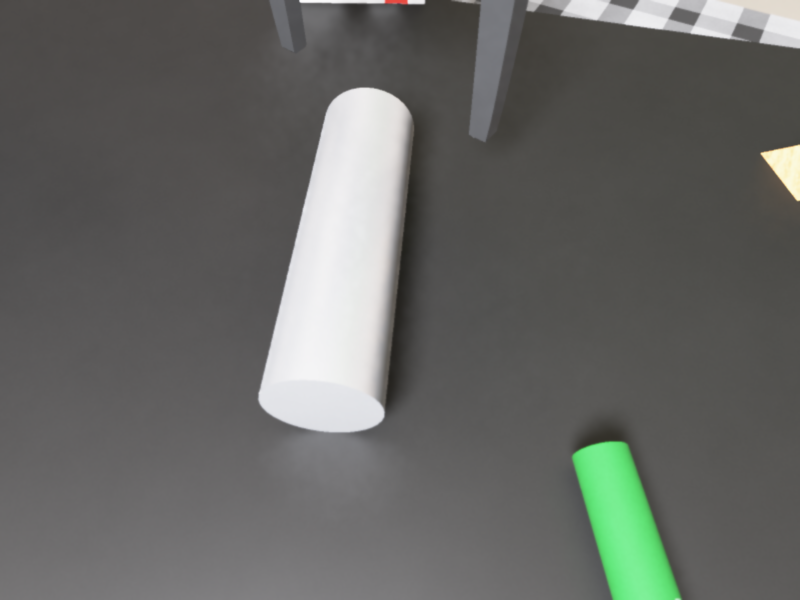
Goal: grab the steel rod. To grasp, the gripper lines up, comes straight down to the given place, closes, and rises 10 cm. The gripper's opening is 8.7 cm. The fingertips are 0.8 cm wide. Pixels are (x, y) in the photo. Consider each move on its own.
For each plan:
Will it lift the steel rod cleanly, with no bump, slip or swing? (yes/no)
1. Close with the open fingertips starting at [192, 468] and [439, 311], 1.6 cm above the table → no
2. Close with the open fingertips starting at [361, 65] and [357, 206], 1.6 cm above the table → no
